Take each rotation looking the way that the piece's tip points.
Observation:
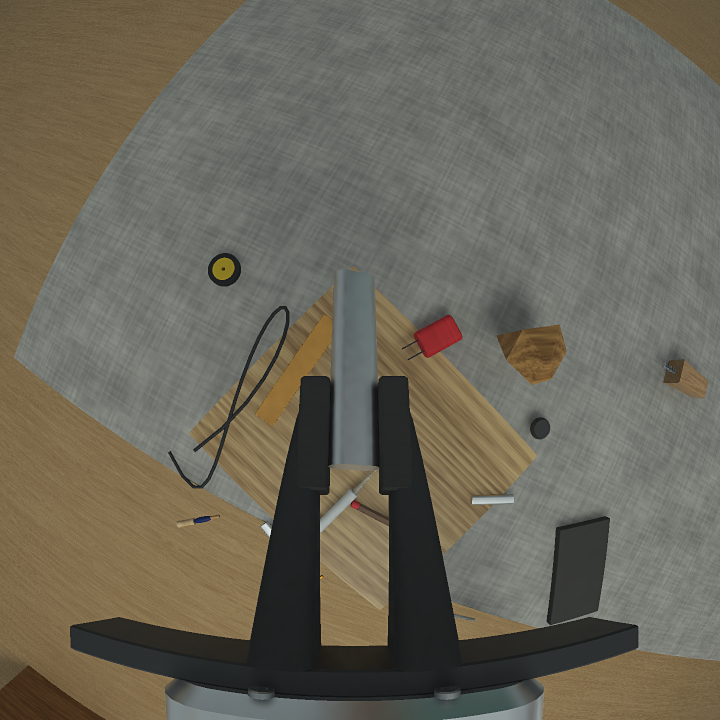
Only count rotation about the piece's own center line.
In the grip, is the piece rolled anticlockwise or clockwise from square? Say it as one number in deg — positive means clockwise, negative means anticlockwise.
18
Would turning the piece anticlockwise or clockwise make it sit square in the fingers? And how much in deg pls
18° anticlockwise
